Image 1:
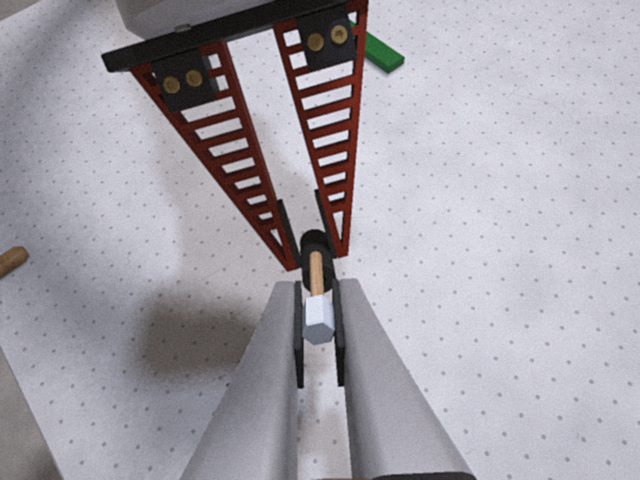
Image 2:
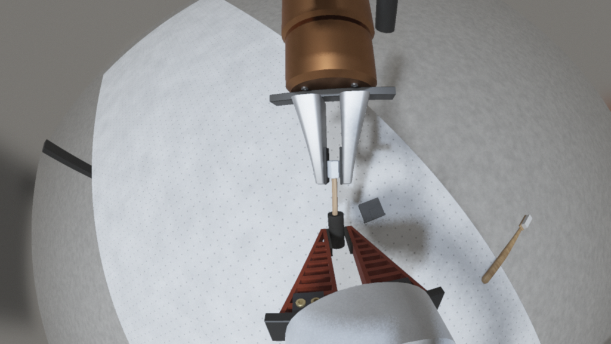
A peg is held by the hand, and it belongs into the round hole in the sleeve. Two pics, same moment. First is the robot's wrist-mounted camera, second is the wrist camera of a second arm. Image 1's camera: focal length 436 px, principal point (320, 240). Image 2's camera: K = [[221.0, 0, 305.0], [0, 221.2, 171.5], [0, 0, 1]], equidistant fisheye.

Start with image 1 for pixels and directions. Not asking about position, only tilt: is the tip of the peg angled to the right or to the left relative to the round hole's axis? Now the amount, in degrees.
right, 3°
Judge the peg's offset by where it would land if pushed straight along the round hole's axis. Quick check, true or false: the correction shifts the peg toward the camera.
False
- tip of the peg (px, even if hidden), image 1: (315, 255)
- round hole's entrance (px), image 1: (319, 280)
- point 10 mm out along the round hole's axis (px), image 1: (321, 295)
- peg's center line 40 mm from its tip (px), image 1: (318, 333)
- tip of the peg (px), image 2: (335, 214)
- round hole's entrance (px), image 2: (335, 213)
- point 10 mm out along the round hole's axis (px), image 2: (334, 202)
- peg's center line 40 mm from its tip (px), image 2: (333, 161)
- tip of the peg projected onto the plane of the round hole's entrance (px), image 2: (335, 220)
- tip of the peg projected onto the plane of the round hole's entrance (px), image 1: (314, 249)
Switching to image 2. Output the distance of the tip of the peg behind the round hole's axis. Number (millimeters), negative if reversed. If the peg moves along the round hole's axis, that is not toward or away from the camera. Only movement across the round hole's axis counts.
-13.7
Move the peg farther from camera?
Yes
